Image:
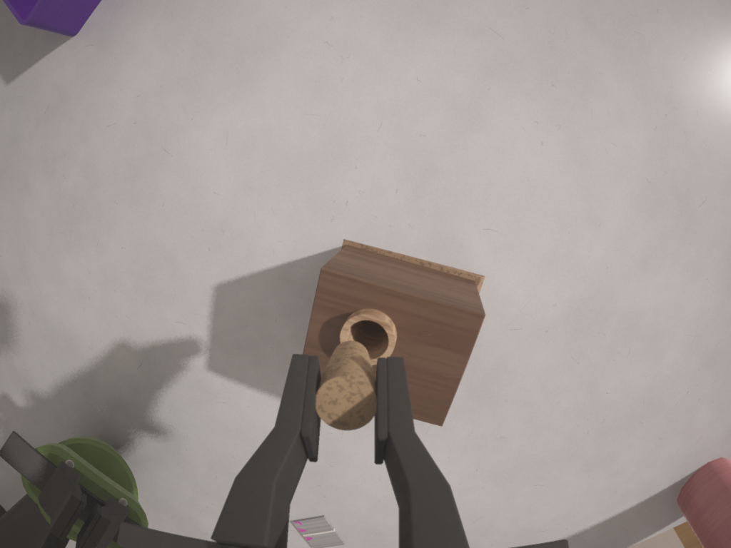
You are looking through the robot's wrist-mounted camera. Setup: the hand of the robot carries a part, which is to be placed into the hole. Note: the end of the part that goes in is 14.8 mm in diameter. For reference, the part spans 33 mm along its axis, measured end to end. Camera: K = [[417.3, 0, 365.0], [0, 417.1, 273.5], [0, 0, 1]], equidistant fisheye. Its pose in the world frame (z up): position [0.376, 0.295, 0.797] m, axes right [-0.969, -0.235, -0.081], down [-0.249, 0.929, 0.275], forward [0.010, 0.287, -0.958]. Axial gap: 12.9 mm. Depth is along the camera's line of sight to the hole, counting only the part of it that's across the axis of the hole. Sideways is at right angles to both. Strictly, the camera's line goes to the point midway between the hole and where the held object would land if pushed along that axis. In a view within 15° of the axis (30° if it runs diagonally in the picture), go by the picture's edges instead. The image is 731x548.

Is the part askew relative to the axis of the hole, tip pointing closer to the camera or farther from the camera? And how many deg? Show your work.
Tip at (350, 357)
30 mm back along its center line: (346, 399)
If it were straight, that would be at (328, 407)
The difference has a component of 13.1 px closer to the camera
At about 3.13 px/mm, that's 13.1 / 3.13 = 4.2 mm
Its rear end leans asin(4.2 / 30) = 8° that way, so its tip points farther from the camera
Answer: farther, 8 degrees
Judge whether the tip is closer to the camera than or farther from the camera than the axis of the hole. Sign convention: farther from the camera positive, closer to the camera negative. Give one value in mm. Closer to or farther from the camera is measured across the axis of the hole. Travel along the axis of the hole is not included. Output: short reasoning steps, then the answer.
Tip at (350, 357), hole at (367, 340)
Gap along the axis ≈ 12.9 mm
Pushed straight in, it lands at (358, 341)
Its miss has a component of 4.8 px farther from the camera
Scale that way ≈ 2.56 px/mm
Offset = 4.8 / 2.56 = 1.9 mm
Answer: 1.9
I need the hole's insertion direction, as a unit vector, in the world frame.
[-0.09, 0.00, -1.00]
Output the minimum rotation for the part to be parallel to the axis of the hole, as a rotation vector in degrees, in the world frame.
[-7, 8, 1]
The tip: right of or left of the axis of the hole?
left
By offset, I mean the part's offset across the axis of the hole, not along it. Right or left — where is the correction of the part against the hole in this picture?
Right
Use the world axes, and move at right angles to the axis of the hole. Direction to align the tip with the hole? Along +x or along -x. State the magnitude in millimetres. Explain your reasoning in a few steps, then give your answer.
Move right ≈ 2.8 mm, along [-0.99, 0.13, 0.09]
Move farther from the camera ≈ -1.9 mm, along [0.13, 0.99, -0.01]
x: 2.8 × -0.99 + -1.9 × 0.13 = -3.0 mm
Answer: -x, 3.0 mm
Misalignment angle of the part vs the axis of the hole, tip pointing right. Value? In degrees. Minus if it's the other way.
-7
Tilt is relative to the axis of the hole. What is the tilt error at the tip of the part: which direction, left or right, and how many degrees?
Left, 7°
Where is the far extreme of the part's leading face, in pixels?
(344, 372)
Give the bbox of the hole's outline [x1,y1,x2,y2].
[346, 320, 388, 359]
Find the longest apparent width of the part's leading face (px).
36 px
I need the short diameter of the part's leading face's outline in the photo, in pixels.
33 px
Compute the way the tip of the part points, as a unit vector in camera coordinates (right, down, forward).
[0.00, -0.17, 0.99]
